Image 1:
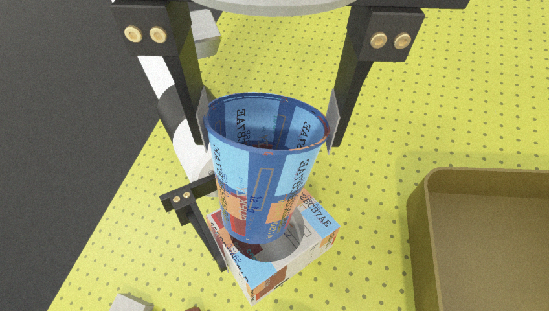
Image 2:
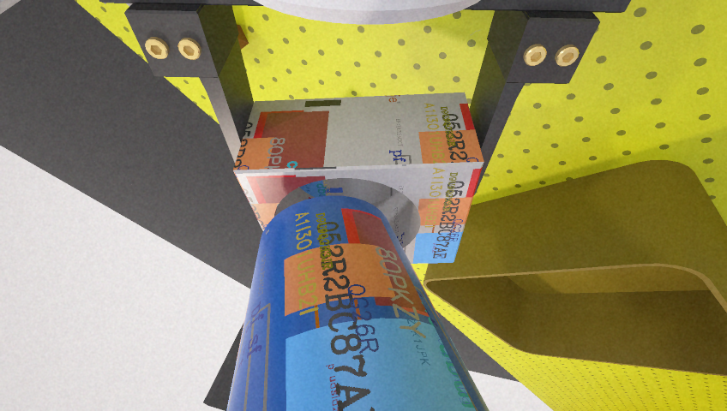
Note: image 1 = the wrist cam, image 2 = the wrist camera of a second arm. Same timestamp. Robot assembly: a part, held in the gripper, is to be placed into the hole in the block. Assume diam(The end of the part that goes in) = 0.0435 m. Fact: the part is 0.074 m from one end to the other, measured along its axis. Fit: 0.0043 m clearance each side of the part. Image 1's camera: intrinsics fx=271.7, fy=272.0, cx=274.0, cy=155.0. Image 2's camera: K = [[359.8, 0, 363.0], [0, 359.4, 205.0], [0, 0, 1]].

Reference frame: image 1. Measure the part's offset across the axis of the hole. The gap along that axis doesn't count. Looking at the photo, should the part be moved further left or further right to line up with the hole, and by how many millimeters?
Further right, 7.5 mm
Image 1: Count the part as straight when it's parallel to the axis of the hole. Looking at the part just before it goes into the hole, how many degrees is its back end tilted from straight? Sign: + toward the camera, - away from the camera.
-12.9°
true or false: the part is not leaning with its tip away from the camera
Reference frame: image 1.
true
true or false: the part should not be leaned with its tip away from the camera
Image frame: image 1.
false
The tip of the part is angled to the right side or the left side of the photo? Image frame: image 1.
It is angled to the left side.
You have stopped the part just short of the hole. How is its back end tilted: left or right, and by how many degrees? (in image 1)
Right, 5.3°
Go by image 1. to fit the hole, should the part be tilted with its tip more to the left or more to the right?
right
